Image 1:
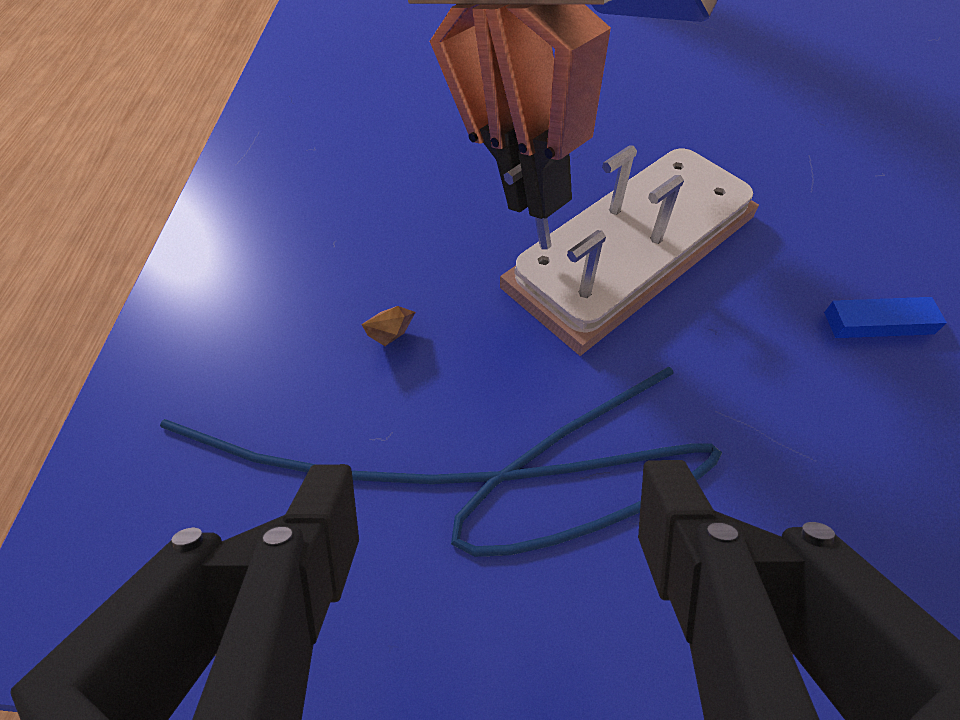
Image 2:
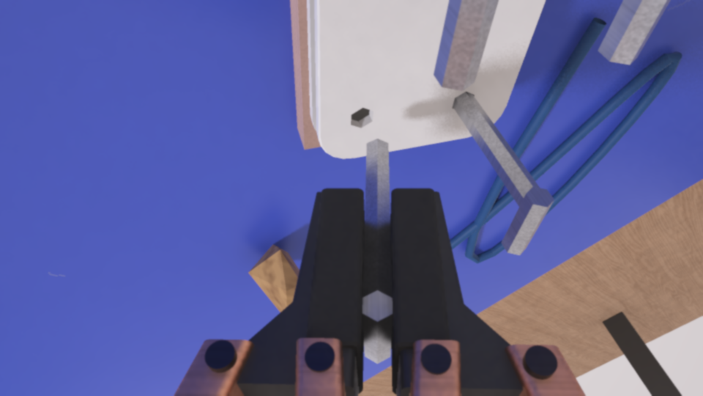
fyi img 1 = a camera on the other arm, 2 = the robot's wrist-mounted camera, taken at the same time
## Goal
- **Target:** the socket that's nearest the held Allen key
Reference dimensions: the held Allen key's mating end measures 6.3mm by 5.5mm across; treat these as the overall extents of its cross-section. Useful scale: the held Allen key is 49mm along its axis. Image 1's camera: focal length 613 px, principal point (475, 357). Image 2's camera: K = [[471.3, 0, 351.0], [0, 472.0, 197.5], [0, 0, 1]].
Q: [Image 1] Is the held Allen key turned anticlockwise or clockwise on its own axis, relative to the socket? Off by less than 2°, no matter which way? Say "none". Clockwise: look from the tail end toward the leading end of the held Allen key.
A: anticlockwise

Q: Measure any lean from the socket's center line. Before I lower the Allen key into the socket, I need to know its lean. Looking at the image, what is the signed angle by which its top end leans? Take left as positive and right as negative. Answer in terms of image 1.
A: 13°

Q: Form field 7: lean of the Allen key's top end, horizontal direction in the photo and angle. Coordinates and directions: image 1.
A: Left, 13°

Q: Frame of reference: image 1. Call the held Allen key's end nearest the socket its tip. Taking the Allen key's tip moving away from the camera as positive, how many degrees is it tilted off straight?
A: -13°

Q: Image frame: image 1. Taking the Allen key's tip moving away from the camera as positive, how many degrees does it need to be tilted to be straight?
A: 13°

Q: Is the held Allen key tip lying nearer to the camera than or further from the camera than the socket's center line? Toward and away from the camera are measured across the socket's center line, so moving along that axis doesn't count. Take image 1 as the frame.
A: nearer

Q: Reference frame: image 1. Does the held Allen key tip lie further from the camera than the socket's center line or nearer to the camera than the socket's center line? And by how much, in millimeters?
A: nearer, 0.8 mm

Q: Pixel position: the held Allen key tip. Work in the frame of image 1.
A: (545, 247)

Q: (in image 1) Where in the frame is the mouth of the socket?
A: (543, 260)

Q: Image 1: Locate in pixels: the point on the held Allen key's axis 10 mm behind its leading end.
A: (543, 230)

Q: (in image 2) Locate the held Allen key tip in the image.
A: (377, 146)

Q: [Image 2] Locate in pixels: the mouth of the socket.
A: (362, 118)

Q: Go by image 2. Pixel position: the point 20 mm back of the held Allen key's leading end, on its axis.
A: (377, 207)

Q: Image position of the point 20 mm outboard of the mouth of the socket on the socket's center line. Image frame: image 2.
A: (386, 171)

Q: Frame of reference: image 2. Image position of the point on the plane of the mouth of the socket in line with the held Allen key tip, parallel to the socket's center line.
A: (364, 118)

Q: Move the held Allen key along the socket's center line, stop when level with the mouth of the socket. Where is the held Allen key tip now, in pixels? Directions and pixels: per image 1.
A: (544, 261)

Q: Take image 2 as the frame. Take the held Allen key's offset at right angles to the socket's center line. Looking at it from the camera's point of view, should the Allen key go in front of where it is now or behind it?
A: front

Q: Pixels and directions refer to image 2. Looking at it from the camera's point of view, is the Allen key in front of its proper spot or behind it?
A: behind

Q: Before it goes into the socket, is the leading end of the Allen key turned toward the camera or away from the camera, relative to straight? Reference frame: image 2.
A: away

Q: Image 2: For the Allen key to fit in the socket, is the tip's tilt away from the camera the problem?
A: Yes
